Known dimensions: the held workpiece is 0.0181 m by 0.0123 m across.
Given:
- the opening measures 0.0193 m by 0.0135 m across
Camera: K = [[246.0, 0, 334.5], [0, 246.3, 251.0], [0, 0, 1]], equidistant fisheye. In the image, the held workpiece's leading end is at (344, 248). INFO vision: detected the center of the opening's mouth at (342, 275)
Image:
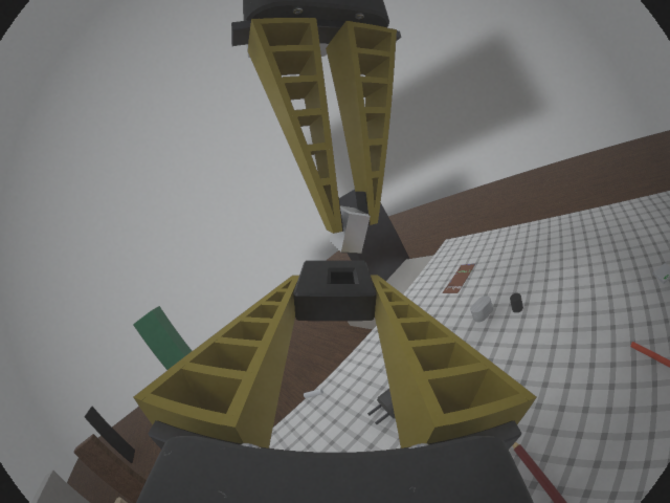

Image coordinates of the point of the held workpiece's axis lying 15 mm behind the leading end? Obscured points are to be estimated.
(350, 222)
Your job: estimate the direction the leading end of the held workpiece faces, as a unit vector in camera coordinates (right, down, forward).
[-0.19, 0.93, 0.31]
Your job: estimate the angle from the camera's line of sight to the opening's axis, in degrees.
66
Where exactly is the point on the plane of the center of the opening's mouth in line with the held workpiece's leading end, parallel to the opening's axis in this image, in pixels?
(344, 273)
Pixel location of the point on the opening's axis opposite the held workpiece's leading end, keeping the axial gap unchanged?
(342, 249)
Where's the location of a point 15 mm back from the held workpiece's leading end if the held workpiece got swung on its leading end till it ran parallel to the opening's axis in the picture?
(344, 222)
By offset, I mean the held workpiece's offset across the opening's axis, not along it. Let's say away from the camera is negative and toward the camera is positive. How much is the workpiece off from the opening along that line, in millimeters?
-2.9 mm
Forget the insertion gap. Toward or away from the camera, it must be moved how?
Toward the camera
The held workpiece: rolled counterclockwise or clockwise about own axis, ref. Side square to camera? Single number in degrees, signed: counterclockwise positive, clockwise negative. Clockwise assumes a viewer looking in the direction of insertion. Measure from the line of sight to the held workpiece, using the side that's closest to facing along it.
27
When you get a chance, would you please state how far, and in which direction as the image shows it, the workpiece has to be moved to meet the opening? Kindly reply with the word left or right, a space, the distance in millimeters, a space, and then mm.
left 1.0 mm
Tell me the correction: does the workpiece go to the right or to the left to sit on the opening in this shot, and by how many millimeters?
To the left, 1.0 millimeters
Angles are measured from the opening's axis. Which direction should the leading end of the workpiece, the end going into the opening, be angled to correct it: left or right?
right
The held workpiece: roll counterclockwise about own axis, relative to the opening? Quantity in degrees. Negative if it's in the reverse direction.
21
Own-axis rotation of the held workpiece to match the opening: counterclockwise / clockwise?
clockwise
